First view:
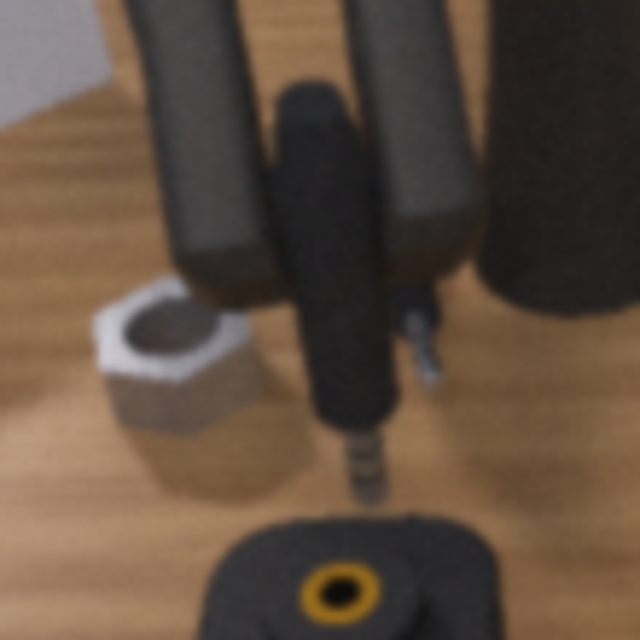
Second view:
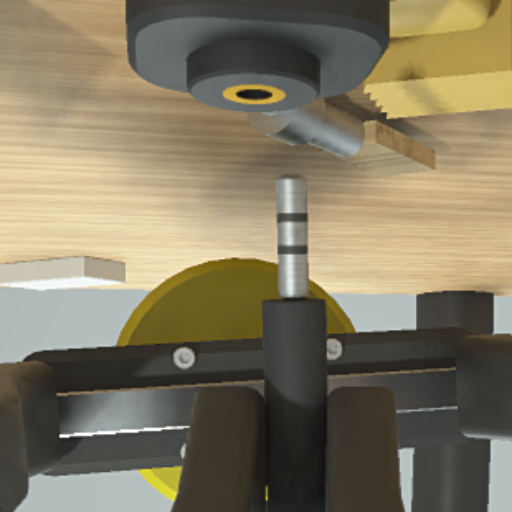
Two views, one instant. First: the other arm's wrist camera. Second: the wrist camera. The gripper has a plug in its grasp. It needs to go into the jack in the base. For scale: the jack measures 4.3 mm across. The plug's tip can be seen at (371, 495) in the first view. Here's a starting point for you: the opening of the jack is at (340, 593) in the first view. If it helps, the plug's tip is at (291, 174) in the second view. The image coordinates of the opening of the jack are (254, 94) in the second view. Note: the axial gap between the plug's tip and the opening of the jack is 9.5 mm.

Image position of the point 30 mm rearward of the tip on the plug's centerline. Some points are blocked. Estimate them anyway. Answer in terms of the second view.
(297, 435)
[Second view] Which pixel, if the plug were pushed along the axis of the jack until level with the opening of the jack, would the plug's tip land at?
(290, 88)
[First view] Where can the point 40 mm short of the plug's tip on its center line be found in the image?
(319, 169)
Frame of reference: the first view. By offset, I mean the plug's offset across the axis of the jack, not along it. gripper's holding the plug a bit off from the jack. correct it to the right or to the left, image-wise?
to the left
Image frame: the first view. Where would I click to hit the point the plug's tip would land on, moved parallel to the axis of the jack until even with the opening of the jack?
(383, 568)
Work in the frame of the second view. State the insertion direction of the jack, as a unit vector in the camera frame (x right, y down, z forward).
[0.00, -1.00, -0.07]
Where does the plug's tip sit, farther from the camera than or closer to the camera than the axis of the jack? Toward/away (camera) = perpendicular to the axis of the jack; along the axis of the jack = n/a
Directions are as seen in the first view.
Farther
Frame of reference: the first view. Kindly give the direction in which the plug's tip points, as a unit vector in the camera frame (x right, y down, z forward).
[0.03, 0.64, 0.76]
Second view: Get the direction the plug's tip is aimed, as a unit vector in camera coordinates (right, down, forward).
[-0.01, -0.97, -0.24]
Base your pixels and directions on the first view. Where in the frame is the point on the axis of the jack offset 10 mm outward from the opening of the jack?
(325, 517)
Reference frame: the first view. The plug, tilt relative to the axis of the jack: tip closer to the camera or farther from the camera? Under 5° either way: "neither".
Farther
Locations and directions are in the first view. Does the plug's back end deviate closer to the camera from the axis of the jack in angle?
Yes
